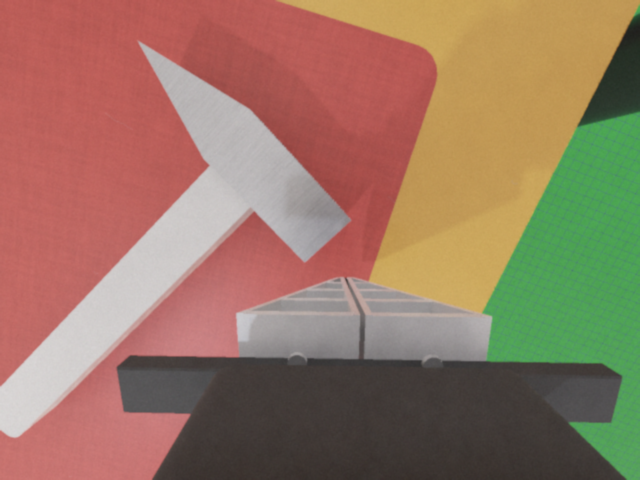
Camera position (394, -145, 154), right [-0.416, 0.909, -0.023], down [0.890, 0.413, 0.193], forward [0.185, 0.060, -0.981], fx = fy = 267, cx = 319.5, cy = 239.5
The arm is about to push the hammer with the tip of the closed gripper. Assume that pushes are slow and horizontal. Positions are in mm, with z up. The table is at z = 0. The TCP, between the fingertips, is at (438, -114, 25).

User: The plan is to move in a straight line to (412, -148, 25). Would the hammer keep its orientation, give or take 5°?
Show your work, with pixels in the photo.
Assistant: The push goes from (345, 293) to (305, 220).
In the photo, it goes mostly up.
The center of mass is at (246, 185). Projected to the push's height, it's at (240, 185).
The push's line passes right of the center of mass.
Pushing up, right of the center of mass, turns it counterclockwise.
Answer: No
